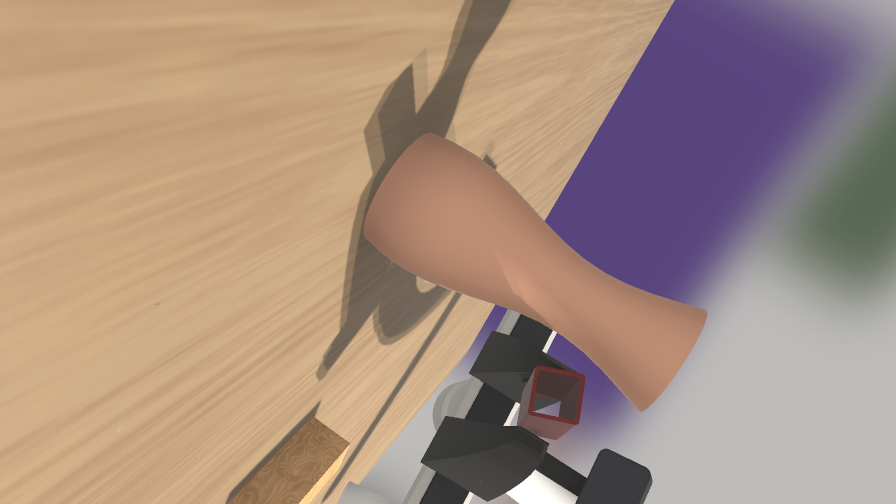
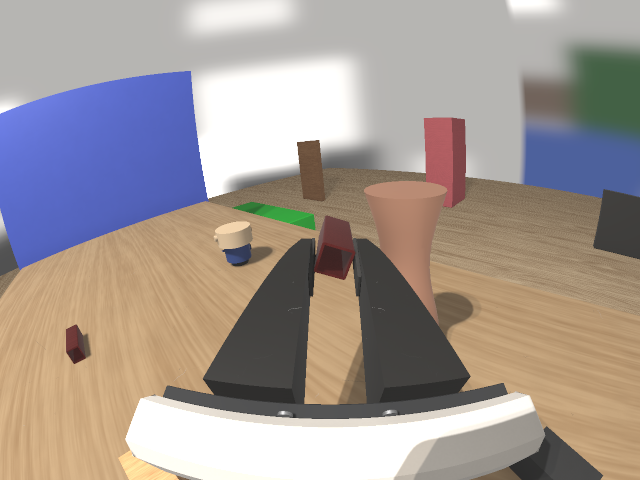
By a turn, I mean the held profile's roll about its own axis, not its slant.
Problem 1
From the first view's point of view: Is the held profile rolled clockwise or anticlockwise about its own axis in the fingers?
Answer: Anticlockwise
